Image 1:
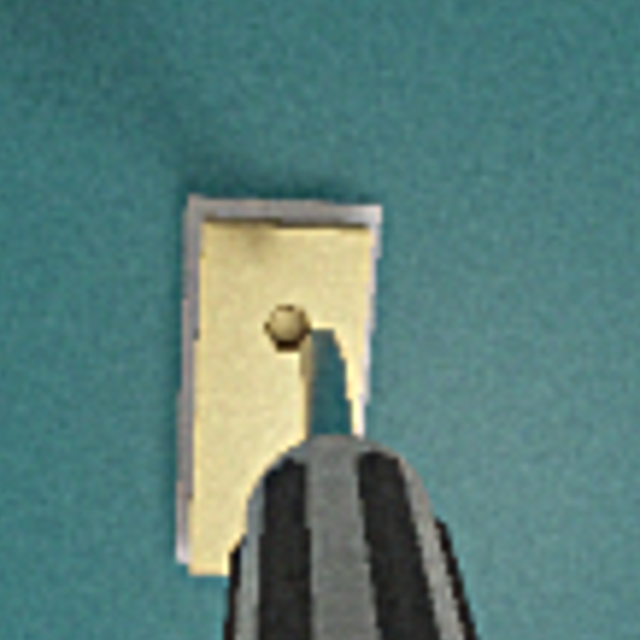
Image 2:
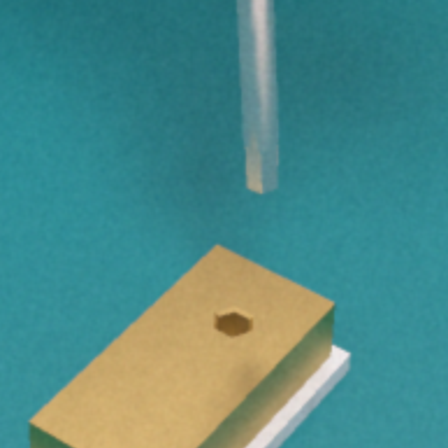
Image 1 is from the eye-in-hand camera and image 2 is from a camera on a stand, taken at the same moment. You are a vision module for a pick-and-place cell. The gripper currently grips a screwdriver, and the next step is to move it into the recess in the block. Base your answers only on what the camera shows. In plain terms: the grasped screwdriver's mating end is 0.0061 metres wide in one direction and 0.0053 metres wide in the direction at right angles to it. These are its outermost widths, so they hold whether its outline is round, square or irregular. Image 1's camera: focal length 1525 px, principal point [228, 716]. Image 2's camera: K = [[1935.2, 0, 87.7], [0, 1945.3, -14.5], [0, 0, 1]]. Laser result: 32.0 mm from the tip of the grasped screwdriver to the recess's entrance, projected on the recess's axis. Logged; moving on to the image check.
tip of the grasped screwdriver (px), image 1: [321, 346]
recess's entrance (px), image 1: [288, 329]
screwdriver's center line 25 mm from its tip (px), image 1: [325, 394]
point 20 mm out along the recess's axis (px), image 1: [295, 352]
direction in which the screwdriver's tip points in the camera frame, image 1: [0.03, -0.46, 0.89]
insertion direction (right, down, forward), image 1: [-0.02, -0.41, 0.91]
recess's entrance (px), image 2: [233, 321]
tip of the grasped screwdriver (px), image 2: [262, 184]
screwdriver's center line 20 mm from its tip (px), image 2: [259, 93]
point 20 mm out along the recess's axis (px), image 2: [237, 239]
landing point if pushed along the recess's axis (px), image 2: [255, 318]
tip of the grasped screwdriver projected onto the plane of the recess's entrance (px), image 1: [307, 309]
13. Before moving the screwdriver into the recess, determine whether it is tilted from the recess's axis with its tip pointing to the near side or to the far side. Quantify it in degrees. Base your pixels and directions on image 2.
1° to the far side
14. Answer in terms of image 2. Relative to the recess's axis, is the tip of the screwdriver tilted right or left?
right
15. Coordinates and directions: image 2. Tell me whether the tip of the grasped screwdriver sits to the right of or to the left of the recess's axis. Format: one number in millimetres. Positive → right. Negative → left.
4.0
